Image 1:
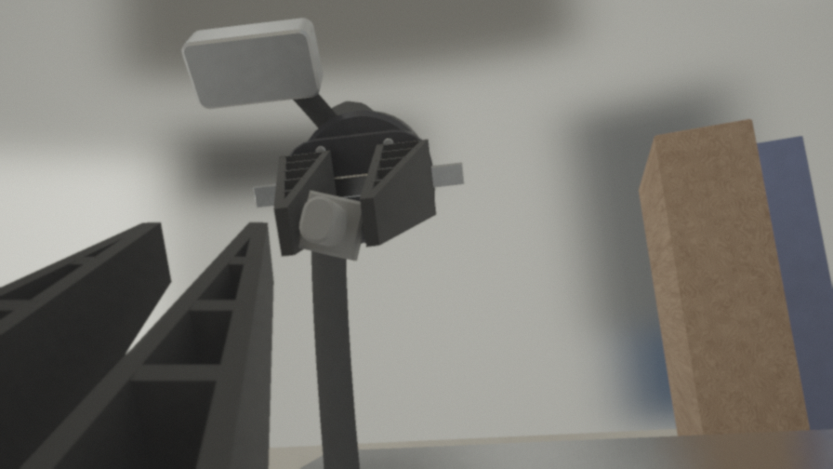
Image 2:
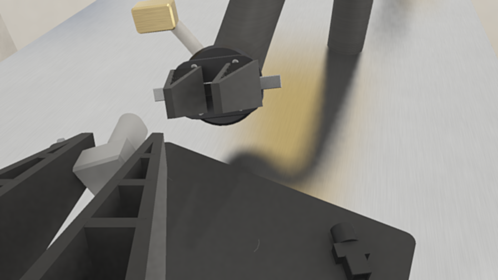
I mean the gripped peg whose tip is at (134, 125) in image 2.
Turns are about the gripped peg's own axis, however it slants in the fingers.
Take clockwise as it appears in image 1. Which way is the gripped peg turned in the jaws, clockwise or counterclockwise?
Clockwise
